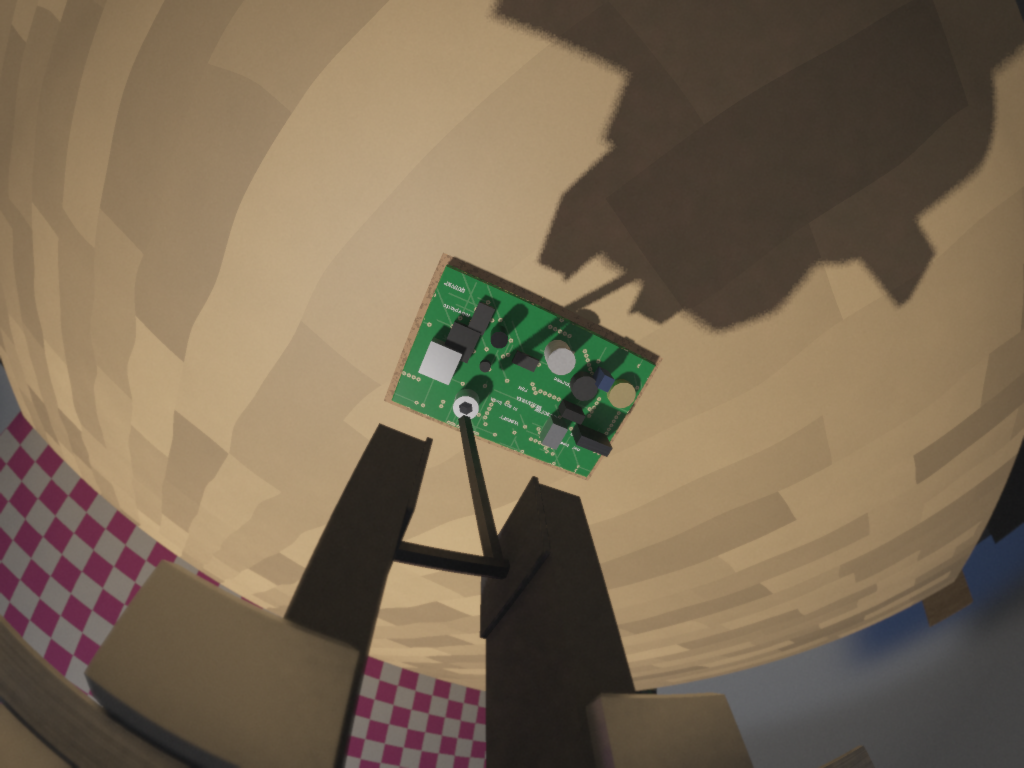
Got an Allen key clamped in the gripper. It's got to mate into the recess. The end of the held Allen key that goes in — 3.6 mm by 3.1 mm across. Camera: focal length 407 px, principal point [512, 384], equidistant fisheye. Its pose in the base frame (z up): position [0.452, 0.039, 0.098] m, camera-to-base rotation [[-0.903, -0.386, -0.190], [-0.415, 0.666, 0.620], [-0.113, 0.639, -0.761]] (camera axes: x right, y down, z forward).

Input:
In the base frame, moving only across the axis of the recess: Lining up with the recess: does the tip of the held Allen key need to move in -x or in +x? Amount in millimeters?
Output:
0 mm

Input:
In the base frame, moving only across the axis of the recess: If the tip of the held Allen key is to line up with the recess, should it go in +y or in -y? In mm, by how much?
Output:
0 mm

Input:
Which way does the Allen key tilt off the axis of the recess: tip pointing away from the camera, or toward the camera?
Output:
Toward

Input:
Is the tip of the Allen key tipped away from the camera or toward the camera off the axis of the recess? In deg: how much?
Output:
3 deg toward

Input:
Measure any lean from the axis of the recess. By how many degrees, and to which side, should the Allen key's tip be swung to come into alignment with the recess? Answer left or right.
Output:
10 degrees, right

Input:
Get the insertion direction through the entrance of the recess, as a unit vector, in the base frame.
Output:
[0.00, 0.35, -0.94]

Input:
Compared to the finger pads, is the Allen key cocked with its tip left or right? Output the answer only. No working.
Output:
Left

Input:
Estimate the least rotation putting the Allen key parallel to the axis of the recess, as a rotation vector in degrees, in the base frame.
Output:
[0, 10, 4]
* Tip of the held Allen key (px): [464, 420]
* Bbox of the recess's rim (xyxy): [459, 401, 472, 414]
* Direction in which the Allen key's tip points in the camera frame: [-0.20, -0.43, 0.88]
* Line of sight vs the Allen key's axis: 31 deg

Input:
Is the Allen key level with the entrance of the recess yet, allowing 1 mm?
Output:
No
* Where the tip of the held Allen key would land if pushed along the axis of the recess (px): [466, 408]
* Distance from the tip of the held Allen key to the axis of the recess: 0 mm
